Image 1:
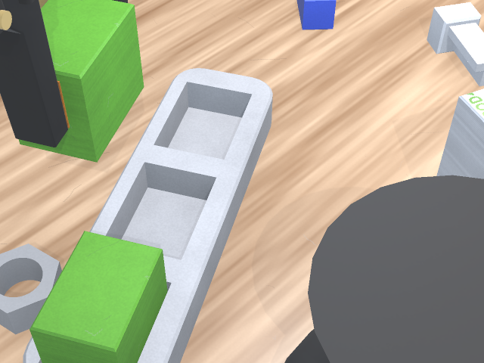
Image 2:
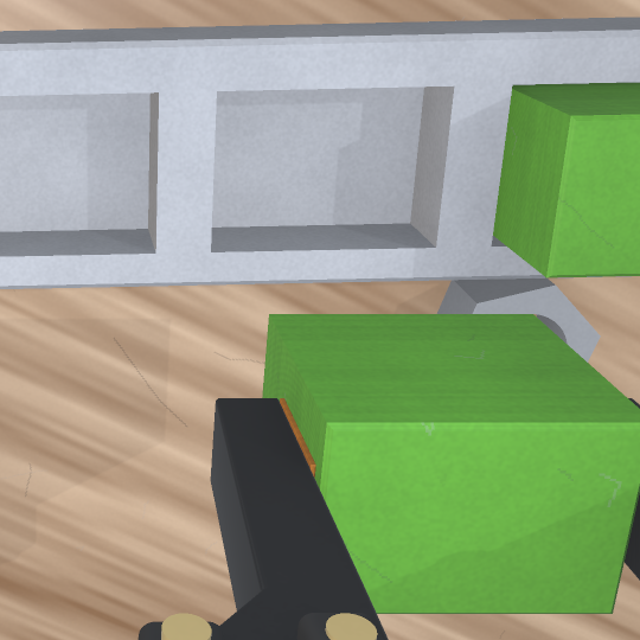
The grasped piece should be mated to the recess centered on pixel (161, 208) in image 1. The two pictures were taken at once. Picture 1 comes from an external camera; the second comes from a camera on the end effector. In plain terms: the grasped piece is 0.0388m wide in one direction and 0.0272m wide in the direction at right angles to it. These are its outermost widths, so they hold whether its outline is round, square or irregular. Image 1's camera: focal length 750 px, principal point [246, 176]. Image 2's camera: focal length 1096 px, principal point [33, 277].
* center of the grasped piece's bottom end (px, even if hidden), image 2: [389, 395]
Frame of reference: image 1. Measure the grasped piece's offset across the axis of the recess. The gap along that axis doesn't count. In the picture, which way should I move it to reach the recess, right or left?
right
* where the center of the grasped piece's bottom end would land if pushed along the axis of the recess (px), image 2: [323, 297]
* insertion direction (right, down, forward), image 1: [-0.01, 0.68, 0.73]
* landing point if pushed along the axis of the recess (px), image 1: [100, 195]
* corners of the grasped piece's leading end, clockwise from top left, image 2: [272, 316], [525, 316], [499, 469], [259, 469]
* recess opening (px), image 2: [329, 171]
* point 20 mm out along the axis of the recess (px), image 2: [360, 203]
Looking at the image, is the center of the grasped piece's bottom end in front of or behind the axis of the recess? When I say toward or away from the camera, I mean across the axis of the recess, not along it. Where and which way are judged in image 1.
behind
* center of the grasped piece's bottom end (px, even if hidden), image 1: [84, 116]
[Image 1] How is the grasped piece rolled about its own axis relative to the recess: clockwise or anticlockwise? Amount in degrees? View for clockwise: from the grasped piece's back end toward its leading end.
1° clockwise
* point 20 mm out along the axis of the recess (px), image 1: [157, 170]
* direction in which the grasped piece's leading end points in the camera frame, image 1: [-0.01, 0.68, 0.73]
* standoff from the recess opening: 40.3 mm
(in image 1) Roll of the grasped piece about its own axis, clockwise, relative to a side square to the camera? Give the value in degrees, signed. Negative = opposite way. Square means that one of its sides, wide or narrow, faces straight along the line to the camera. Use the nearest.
33
